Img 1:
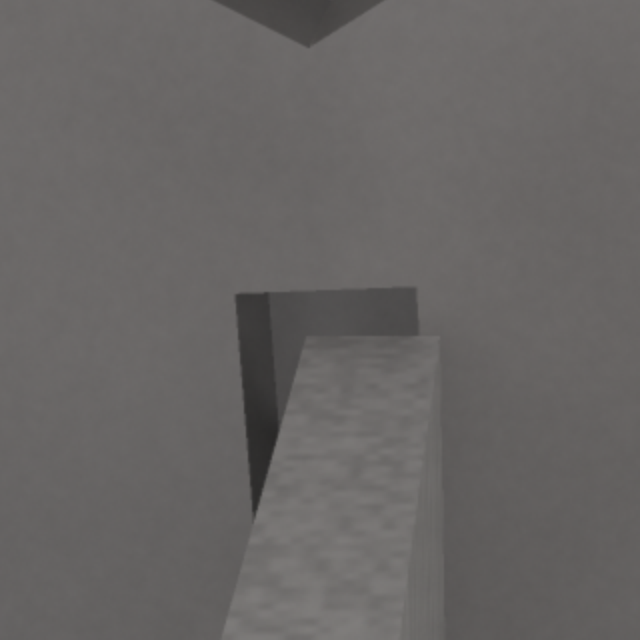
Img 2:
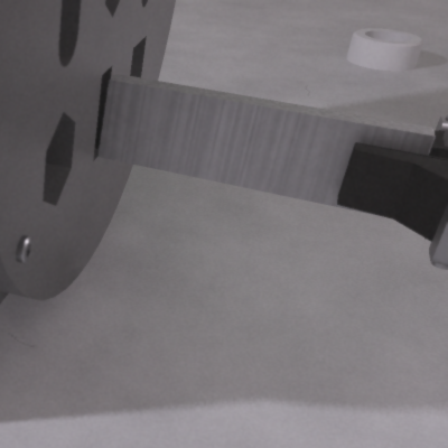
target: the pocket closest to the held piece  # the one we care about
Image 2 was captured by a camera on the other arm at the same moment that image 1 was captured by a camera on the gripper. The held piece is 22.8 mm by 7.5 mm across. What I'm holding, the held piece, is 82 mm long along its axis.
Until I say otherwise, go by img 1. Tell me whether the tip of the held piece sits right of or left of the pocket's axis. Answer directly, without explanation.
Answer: right
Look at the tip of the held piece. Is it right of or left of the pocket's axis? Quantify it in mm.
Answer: right, 2.4 mm
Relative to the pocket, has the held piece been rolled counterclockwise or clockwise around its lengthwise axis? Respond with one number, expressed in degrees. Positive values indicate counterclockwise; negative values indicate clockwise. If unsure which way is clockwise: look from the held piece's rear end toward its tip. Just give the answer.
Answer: -2
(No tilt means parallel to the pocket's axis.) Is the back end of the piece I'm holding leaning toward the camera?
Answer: No.
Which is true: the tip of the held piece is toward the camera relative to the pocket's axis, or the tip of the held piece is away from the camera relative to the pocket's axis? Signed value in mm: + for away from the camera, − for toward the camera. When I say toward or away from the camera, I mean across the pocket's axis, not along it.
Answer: 0.4
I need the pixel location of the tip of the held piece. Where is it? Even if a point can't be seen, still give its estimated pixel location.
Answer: (378, 516)
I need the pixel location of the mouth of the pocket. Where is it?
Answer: (340, 498)
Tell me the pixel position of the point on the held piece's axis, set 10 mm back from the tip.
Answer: (363, 602)
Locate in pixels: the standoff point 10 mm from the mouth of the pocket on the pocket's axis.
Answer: (322, 577)
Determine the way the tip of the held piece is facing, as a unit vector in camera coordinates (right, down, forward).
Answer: [0.00, -0.27, 0.96]
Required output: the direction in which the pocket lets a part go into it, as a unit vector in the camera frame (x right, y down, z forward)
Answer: [0.00, -0.24, 0.97]
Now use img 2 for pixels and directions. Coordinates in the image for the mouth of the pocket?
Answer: (102, 114)
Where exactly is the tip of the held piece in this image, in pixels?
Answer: (106, 115)
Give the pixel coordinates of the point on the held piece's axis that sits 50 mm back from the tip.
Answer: (287, 149)
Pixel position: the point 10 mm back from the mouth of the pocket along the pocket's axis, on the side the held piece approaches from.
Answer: (136, 119)
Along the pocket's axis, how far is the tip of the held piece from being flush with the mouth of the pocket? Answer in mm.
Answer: 0.5 mm
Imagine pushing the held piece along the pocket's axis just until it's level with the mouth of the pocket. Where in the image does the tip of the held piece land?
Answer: (104, 115)
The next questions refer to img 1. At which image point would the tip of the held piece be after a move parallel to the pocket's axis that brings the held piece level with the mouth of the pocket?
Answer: (378, 512)
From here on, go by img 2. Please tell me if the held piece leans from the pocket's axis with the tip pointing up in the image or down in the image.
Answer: up
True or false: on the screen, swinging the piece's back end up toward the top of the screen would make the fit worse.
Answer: False
